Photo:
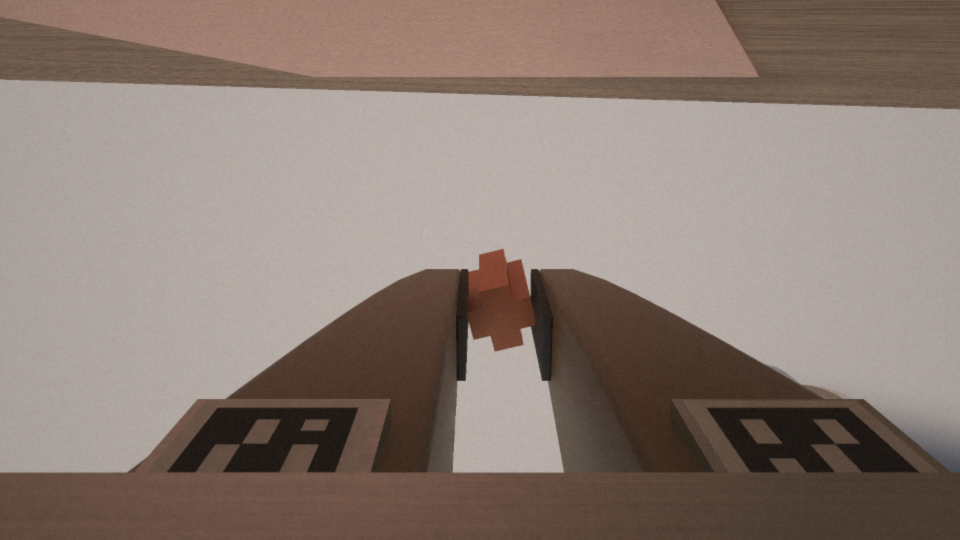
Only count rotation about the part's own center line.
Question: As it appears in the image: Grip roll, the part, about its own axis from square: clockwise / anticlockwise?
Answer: anticlockwise
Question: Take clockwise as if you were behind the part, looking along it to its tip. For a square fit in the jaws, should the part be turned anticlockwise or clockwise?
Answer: clockwise
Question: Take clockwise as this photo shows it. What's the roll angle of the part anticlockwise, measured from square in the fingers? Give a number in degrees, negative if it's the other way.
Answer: 14
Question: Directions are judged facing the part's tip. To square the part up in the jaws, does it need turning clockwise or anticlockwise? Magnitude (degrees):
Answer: anticlockwise, 14°
